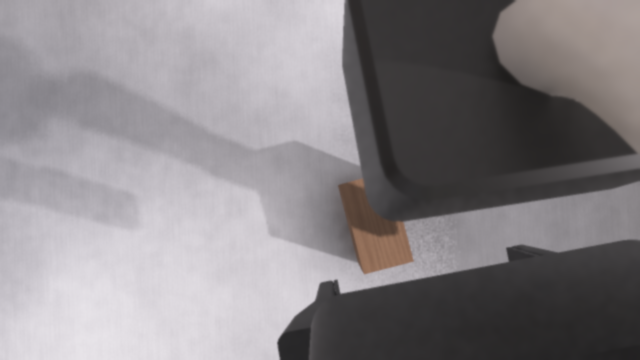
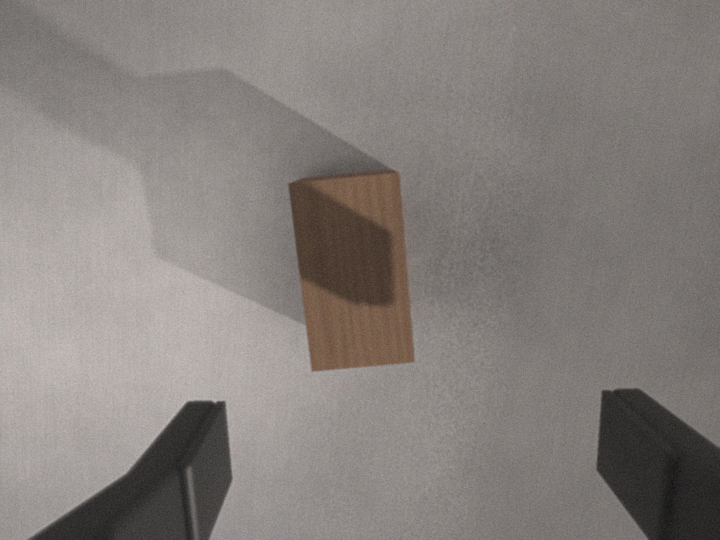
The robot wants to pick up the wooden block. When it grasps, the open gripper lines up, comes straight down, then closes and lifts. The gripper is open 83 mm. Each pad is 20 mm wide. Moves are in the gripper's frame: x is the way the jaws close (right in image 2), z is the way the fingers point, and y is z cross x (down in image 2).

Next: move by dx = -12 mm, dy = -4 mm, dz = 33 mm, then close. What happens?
The fingers miss it, and close on air.

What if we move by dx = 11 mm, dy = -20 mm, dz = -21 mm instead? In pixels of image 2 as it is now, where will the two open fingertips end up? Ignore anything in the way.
(252, 397) and (719, 384)

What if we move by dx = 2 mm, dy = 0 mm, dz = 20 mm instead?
(255, 399) and (572, 390)

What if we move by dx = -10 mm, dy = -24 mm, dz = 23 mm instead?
(204, 308) and (524, 299)

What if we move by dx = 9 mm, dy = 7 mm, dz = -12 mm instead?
(261, 500) and (667, 489)
